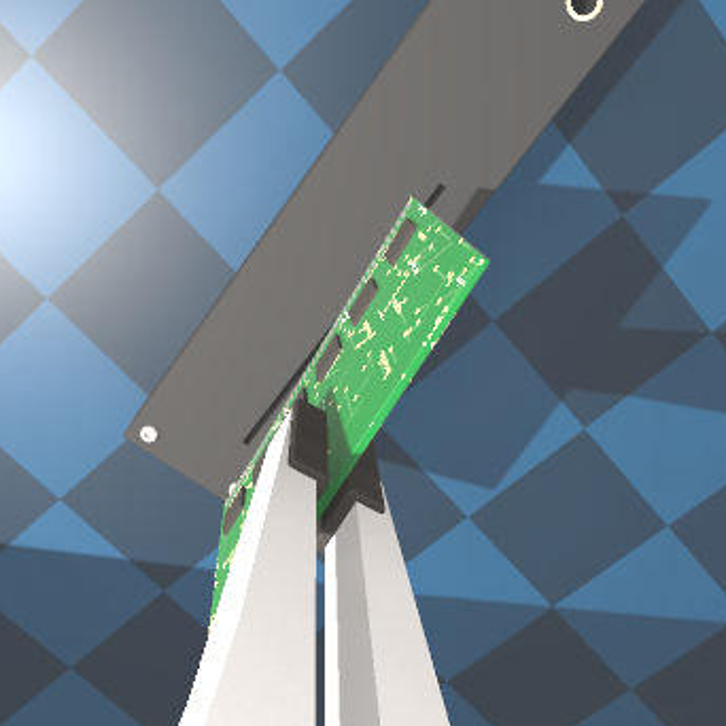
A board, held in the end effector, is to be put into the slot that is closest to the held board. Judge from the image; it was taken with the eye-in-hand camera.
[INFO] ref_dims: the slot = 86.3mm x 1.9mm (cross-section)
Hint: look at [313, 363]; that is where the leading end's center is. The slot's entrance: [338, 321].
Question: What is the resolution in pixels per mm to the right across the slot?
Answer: 3.8

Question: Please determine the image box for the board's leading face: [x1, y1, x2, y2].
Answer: [228, 204, 412, 500]

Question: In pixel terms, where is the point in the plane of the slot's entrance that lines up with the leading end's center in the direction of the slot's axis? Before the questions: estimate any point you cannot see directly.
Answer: [313, 334]

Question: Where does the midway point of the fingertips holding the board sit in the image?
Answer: [320, 442]

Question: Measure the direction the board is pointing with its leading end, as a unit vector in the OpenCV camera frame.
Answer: [-0.06, -0.36, 0.93]

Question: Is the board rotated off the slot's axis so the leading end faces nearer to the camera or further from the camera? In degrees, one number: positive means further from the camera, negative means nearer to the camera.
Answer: -4

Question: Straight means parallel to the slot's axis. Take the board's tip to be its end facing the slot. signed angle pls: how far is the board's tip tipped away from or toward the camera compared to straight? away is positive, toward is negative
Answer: -4°

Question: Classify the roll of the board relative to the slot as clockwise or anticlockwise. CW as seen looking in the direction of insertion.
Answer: Anticlockwise

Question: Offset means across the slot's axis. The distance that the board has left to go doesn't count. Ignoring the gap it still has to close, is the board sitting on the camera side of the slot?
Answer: No

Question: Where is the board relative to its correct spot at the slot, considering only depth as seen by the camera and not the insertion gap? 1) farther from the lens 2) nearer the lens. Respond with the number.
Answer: 1

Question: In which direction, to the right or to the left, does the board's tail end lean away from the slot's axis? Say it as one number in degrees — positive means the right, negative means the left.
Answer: +3

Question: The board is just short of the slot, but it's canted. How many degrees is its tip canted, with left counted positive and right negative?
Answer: +3°

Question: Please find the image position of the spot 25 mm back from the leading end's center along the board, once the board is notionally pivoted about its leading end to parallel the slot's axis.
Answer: [313, 402]
